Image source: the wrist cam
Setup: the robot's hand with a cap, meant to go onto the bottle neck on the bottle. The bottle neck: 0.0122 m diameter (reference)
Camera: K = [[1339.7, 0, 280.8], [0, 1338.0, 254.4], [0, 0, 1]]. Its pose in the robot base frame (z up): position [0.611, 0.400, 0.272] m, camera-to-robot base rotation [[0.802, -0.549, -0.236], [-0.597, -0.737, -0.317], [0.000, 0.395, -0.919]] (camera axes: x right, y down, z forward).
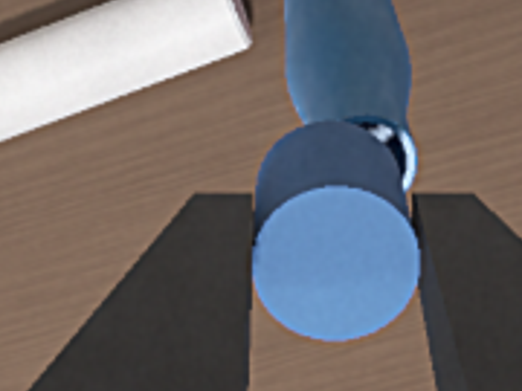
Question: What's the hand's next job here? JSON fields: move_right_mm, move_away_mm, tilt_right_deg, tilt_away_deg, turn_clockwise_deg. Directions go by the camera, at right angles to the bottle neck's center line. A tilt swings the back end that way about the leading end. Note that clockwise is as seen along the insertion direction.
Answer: {"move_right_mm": 4.4, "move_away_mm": 0.1, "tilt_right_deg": 0, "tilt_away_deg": 0, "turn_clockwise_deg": 0}

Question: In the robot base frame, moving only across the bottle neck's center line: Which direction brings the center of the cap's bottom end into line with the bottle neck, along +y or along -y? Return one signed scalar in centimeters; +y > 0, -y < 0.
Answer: -0.22

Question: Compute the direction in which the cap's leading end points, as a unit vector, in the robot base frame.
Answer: [0.00, 0.00, -1.00]

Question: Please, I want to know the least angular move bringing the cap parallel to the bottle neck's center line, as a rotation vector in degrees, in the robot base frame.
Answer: [0, 0, 0]
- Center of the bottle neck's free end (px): [364, 163]
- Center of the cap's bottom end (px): [328, 189]
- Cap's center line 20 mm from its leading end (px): [335, 261]
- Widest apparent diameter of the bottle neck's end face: 106 px
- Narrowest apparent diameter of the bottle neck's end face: 99 px
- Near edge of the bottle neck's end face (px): [358, 113]
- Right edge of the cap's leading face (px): [401, 180]
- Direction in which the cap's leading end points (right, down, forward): [0.00, -0.40, 0.92]
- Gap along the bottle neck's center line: 0.72 cm
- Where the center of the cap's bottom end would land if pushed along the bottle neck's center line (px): [326, 167]
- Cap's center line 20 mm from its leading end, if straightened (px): [335, 261]
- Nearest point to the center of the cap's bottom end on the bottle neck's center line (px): [368, 185]
